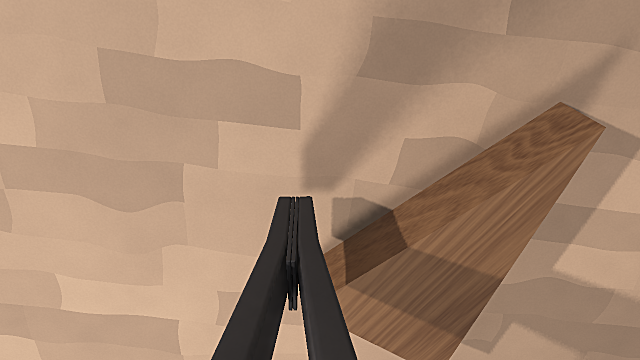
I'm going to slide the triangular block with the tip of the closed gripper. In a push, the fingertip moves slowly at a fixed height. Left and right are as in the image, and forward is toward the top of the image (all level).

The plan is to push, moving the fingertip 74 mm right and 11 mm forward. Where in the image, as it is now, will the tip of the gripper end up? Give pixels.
(495, 191)

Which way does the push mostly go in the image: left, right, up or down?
right

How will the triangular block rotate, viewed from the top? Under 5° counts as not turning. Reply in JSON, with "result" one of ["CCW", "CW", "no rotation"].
{"result": "CW"}
